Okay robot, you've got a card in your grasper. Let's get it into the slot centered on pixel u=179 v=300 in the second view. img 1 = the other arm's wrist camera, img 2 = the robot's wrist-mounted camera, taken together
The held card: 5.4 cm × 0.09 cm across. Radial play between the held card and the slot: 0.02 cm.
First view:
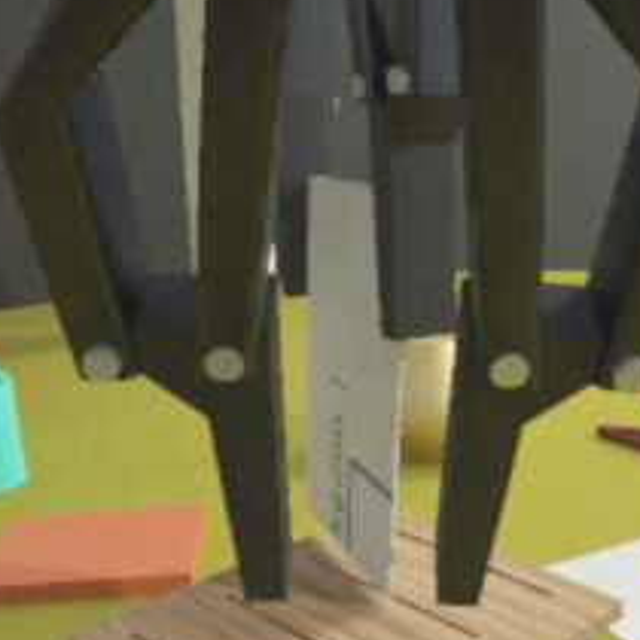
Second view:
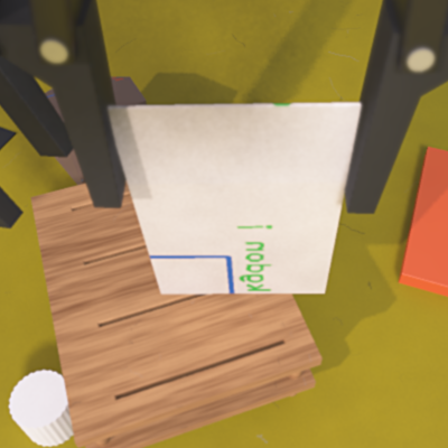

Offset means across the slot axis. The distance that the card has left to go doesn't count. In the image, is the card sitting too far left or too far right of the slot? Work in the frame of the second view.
Right

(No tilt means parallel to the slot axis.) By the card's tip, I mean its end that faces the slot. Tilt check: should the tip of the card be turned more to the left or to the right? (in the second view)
left

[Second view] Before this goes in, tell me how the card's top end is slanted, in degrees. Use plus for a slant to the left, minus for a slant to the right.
+2°

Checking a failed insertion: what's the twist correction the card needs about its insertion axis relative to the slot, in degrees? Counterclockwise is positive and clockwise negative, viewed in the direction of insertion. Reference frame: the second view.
20°

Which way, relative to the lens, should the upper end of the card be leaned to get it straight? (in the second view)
Away from the lens
